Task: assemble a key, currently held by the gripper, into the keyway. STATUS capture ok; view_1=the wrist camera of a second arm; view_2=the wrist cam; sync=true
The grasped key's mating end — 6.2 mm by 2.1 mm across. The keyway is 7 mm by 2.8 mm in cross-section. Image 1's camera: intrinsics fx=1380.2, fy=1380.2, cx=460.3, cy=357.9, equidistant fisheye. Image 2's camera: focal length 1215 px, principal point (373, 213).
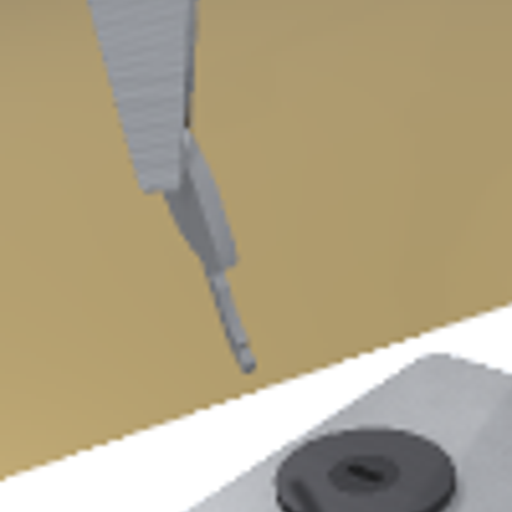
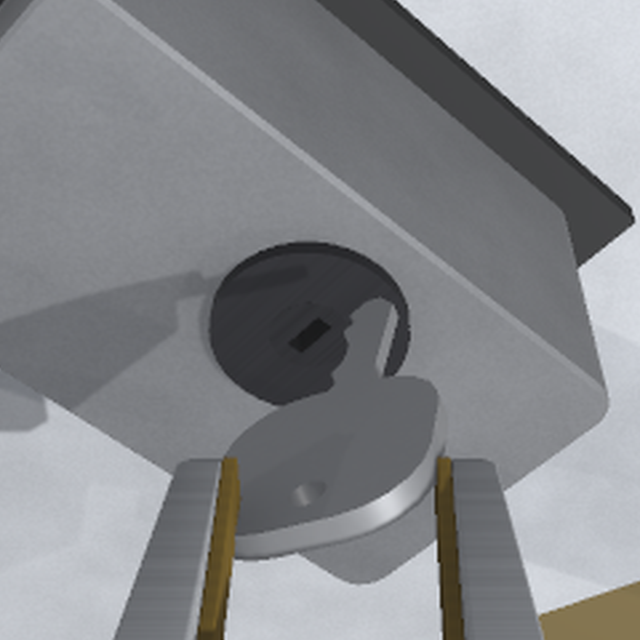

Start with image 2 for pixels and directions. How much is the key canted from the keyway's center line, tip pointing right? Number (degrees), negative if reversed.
9
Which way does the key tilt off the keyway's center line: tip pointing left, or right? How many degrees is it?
right, 9 deg
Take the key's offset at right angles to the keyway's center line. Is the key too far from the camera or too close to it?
Too close to the camera, by 18 mm.
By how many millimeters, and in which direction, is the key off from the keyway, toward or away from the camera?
18 mm toward the camera
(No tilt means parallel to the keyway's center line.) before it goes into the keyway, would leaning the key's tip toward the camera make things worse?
no
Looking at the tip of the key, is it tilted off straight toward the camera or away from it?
Away
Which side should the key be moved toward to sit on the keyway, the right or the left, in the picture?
left
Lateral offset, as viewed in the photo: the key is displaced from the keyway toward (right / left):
Right
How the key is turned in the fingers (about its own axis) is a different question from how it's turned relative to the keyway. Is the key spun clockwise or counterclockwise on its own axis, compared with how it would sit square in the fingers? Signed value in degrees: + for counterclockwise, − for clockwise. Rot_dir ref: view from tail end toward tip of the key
21
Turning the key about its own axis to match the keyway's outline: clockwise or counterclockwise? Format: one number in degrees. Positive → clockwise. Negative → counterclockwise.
-25
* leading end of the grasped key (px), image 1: (248, 369)
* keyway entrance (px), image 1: (364, 473)
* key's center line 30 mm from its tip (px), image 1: (197, 220)
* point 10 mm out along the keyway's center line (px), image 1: (360, 422)
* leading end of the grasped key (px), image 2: (376, 306)
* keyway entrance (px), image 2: (309, 335)
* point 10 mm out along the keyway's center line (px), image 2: (306, 379)
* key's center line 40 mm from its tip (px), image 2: (319, 485)
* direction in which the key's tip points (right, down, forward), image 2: [0.15, -0.38, 0.91]
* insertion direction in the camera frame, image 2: [0.00, -0.54, 0.84]
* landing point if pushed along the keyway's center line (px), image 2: (376, 236)
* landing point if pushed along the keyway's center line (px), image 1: (257, 452)
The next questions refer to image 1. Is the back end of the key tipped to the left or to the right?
left
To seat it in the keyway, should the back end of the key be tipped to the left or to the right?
right
